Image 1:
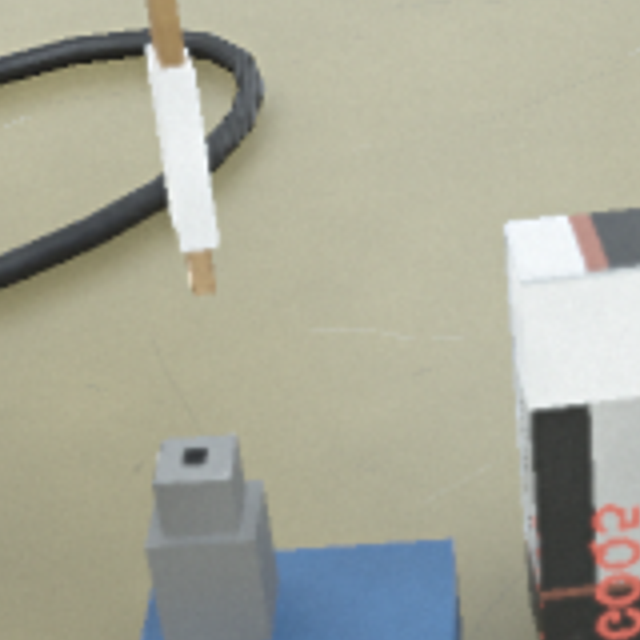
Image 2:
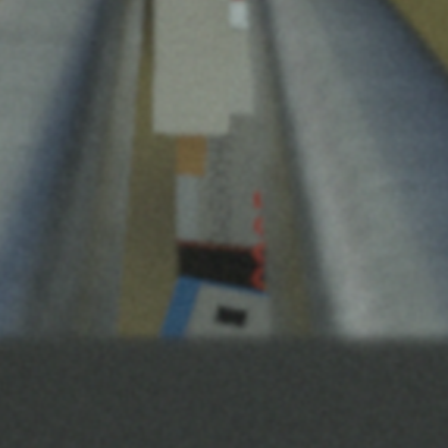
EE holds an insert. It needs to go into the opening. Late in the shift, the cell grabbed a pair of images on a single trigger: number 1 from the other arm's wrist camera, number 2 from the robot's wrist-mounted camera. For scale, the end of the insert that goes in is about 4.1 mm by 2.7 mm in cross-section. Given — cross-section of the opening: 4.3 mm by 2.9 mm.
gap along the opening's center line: 18.2 mm
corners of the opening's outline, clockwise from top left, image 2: (217, 304), (248, 310), (244, 328), (213, 321)
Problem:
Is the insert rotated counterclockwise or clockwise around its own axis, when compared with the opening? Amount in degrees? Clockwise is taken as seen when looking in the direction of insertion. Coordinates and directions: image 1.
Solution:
Hard to tell from this view: somewhere between 4° counterclockwise and 32° counterclockwise. A closer look or another angle would help.
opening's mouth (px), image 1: (194, 456)
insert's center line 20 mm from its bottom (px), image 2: (192, 33)
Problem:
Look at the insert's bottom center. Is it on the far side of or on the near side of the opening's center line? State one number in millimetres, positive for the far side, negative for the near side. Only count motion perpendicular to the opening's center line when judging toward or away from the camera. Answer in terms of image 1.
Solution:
5.9
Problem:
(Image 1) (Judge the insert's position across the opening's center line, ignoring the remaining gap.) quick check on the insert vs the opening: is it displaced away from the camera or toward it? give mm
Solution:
away from the camera, 5.9 mm
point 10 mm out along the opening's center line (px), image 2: (231, 250)
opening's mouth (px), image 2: (231, 316)
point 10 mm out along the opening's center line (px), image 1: (180, 380)
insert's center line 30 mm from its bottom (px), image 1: (164, 22)
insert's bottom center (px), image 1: (203, 287)
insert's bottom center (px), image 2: (190, 169)
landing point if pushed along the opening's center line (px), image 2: (190, 287)
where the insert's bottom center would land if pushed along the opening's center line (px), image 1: (227, 428)
